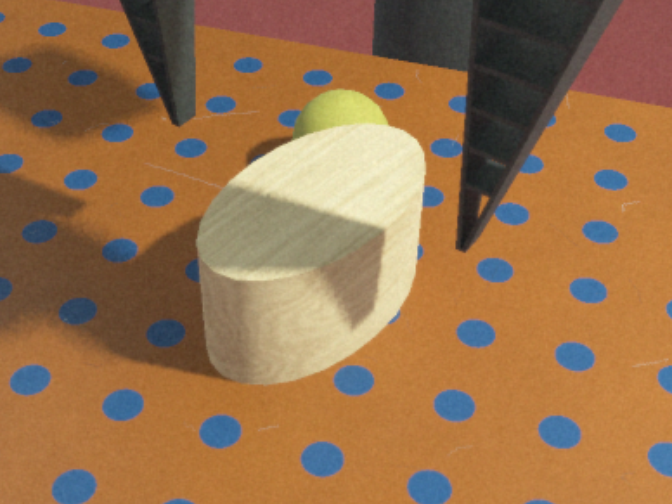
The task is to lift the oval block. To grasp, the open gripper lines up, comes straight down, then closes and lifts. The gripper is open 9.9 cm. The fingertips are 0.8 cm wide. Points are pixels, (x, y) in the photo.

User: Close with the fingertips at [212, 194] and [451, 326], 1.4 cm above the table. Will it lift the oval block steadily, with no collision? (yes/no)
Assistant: yes
